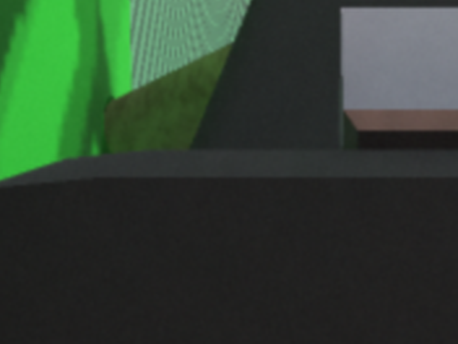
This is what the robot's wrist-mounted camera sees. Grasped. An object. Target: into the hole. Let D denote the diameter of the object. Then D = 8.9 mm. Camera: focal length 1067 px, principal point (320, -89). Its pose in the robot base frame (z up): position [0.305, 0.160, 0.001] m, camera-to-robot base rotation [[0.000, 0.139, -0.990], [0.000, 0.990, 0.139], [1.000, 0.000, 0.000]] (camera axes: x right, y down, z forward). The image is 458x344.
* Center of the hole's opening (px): (109, 139)
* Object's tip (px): (131, 137)
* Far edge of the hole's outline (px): (118, 139)
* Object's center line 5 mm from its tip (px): (169, 120)
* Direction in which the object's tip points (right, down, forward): [-0.84, 0.43, 0.34]
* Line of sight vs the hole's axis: 79°
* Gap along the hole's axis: 2.6 mm
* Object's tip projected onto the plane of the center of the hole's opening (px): (107, 137)
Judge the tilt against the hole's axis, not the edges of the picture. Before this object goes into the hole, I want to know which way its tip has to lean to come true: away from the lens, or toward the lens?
Toward the lens
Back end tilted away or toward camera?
toward
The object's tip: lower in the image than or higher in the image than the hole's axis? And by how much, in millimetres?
0.2 mm higher
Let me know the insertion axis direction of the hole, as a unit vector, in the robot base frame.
[0.00, 0.00, -1.00]
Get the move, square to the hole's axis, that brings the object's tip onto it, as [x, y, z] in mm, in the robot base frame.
[-1.4, 0.7, 0.0]
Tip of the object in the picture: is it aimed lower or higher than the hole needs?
lower
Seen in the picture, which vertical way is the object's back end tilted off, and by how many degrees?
Up, 21°
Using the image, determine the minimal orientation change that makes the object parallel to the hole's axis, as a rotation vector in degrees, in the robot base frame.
[-29, -17, 0]
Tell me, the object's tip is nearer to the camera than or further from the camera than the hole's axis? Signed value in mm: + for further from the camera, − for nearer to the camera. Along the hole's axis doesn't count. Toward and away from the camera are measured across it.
-1.5
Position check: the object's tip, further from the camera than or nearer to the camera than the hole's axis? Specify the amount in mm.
1.5 mm nearer
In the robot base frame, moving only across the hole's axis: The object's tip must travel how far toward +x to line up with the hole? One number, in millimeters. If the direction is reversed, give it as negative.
-1.4
